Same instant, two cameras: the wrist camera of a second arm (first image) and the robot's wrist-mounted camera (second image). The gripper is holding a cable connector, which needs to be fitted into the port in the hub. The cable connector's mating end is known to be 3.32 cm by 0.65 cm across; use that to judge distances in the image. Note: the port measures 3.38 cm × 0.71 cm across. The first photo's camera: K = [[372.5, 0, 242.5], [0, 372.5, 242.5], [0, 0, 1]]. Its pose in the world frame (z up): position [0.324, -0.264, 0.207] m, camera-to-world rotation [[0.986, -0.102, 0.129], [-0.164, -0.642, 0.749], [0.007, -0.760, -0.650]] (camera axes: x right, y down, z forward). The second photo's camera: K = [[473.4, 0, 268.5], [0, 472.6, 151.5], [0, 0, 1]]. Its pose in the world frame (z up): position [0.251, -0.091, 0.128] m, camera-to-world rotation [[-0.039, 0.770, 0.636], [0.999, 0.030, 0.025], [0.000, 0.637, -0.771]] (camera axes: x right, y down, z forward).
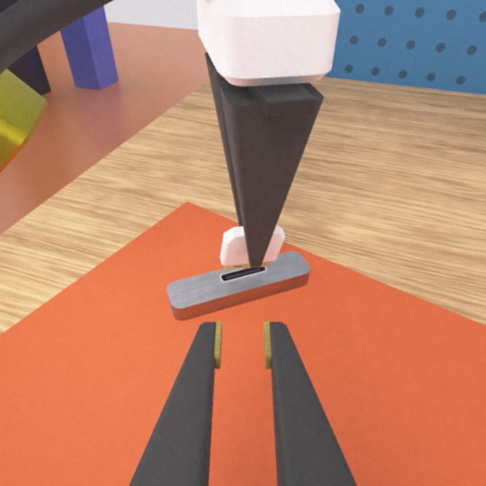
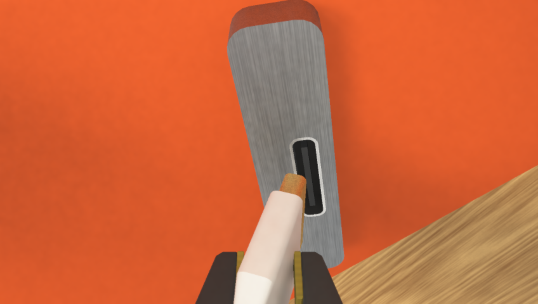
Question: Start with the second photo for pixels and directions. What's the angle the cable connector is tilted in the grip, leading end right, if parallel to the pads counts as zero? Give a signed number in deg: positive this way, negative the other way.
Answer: +18

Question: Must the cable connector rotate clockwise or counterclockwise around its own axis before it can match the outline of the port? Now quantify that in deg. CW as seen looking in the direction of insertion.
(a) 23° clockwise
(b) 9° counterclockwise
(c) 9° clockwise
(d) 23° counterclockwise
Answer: b

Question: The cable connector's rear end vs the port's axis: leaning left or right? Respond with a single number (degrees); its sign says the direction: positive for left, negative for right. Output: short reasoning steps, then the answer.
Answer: Leading end at (294, 210)
30 mm back along its center line: (264, 294)
If it were straight, that would be at (299, 294)
The difference has a component of 34.8 px left
At about 3.79 px/mm, that's 34.8 / 3.79 = 9.2 mm
Its rear end leans asin(9.2 / 30) = 18° that way, so its leading end points right
Answer: +18

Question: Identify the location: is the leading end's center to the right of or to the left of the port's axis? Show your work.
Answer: Leading end at (294, 210), port at (308, 179)
Gap along the axis ≈ 13.1 mm
Pushed straight in, it lands at (292, 181)
Its miss has a component of 16.2 px left
Scale that way ≈ 3.03 px/mm
Offset = 16.2 / 3.03 = 5.3 mm
Answer: left

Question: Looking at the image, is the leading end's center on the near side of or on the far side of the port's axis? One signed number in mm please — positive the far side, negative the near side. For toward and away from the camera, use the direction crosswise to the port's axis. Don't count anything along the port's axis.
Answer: +0.5

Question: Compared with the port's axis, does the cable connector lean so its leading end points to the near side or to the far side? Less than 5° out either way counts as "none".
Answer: none
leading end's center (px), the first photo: (246, 264)
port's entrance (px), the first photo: (243, 272)
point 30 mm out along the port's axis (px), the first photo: (243, 241)
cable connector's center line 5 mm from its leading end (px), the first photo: (247, 260)
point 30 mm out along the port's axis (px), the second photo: (315, 252)
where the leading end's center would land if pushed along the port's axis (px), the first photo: (246, 277)
